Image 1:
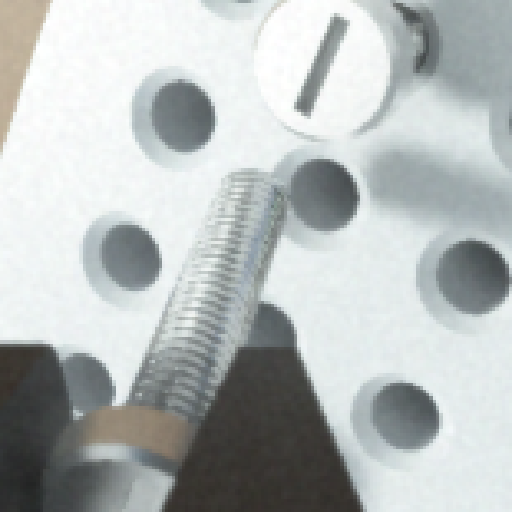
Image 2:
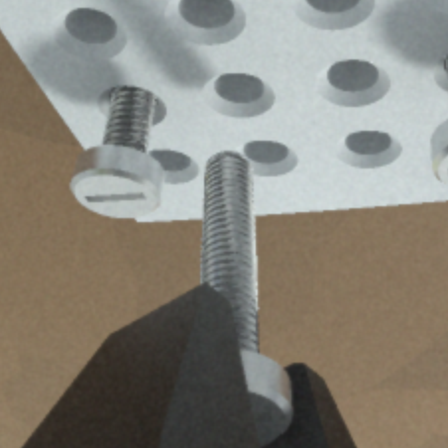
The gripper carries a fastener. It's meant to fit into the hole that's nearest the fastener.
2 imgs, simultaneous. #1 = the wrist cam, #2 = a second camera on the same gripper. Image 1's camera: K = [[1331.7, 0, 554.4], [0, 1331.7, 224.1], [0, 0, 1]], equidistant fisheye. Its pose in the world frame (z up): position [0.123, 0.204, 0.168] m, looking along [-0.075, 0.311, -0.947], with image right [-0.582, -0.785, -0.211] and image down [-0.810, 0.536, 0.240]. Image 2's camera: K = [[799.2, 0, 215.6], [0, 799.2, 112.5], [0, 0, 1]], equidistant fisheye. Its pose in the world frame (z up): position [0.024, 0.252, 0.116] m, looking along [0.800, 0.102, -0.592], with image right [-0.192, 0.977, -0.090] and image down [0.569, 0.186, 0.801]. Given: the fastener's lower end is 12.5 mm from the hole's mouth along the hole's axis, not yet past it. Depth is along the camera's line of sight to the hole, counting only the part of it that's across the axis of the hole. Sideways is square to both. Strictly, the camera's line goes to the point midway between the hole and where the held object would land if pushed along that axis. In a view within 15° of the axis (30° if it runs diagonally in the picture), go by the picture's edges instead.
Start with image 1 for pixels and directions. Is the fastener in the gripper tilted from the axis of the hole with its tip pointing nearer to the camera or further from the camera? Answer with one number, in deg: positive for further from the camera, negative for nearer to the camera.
2

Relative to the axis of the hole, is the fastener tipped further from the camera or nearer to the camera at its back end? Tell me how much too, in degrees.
Nearer, 2 degrees

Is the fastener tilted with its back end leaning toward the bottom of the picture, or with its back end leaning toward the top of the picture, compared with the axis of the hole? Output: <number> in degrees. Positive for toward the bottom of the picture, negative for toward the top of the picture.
20
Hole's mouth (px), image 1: (317, 198)
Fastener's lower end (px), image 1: (253, 200)
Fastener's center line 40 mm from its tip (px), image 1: (158, 452)
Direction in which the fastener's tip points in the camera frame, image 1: [0.00, -0.51, 0.86]
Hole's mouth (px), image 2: (238, 96)
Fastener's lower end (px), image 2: (228, 168)
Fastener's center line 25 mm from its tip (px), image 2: (228, 279)
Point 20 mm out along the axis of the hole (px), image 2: (228, 198)
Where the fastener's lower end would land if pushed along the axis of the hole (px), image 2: (234, 107)
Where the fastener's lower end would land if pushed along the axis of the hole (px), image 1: (300, 175)

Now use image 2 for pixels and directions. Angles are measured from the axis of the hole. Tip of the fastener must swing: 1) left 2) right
2

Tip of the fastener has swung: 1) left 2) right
1
